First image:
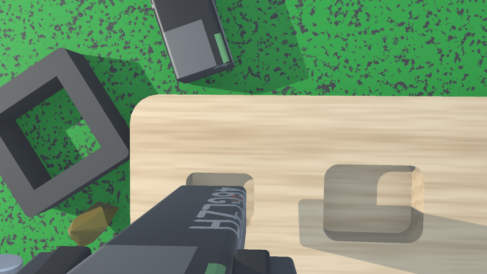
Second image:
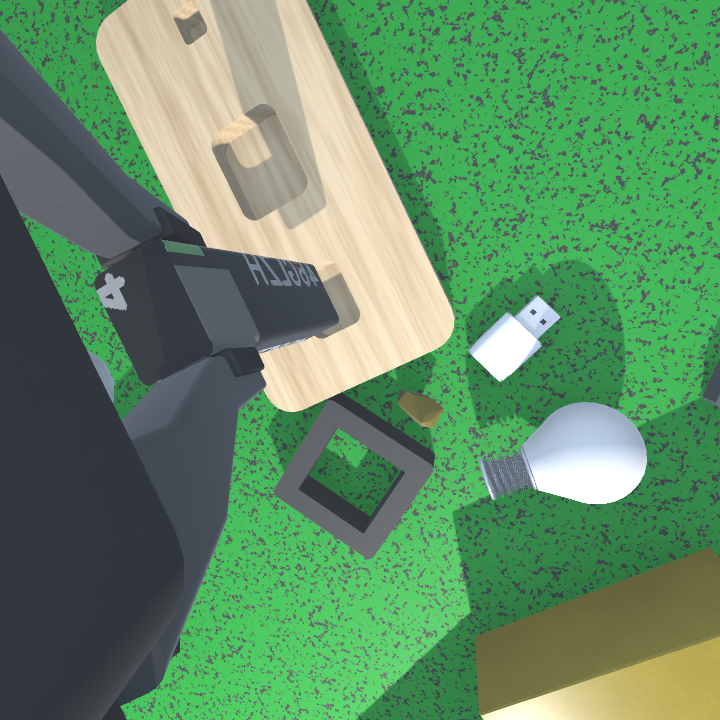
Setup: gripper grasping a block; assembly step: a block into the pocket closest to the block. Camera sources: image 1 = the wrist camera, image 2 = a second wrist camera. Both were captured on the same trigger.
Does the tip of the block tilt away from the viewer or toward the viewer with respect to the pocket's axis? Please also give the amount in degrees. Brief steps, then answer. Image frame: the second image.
If it were straight, the block would be seen about 19° from end-on
It's seen about 21° from end-on
Its tail end leans 21 - 19 = 2° away from the viewer, so its tip points toward the viewer
Final answer: Toward, 2 degrees

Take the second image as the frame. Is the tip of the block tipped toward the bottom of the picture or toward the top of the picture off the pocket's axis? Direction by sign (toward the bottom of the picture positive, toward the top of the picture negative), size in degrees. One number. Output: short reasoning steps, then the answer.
Tip at (305, 303)
50 mm back along its center line: (233, 308)
If it were straight, that would be at (240, 310)
The difference has a component of 3.3 px toward the top of the picture
At about 4.09 px/mm, that's 3.3 / 4.09 = 0.8 mm
Its tail end leans asin(0.8 / 50) = 1° that way, so its tip points toward the bottom of the picture
Final answer: 1

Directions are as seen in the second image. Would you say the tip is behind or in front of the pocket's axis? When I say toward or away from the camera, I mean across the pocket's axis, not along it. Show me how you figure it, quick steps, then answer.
The second image: tip at (305, 303), pocket at (325, 300)
The first image: tip at (211, 211), pocket at (219, 199)
Let g be the gap along the axis, d the offset away from the second image's camera, and s the offset downward in the second image
s ≈ 0.3 mm
In the second image it looks 6.9 mm out along the axis: 0.28 g + 0.96 d = 6.9
In the first image it looks 4.7 mm out along the axis: 0.26 g - 0.95 d + 0.16 s = 4.7
Solving: g = 21.4 mm, d = 1.0 mm
Final answer: Behind

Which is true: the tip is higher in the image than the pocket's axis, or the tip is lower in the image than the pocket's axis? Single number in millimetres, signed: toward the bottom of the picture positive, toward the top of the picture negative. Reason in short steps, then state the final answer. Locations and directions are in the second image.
Tip at (305, 303), pocket at (325, 300)
Gap along the axis ≈ 21.3 mm
Pushed straight in, it lands at (323, 301)
Its miss has a component of 0.7 px toward the bottom of the picture
Scale that way ≈ 2.53 px/mm
Offset = 0.7 / 2.53 = 0.3 mm
Final answer: 0.3
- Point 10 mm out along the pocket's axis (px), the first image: (216, 206)
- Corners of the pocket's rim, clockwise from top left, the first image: (186, 172), (254, 173), (253, 227), (185, 225)
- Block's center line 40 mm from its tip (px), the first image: (188, 253)
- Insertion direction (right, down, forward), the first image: [0.06, -0.05, 1.00]
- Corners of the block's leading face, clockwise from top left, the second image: (271, 284), (312, 261), (341, 322), (299, 343)
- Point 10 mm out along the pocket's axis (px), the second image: (317, 301)
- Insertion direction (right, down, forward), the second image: [0.20, -0.14, 0.97]
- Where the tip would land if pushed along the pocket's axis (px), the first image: (220, 197)

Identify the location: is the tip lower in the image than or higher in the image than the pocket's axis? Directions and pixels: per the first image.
Higher

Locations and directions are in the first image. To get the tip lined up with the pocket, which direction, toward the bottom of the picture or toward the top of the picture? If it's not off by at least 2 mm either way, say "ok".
ok
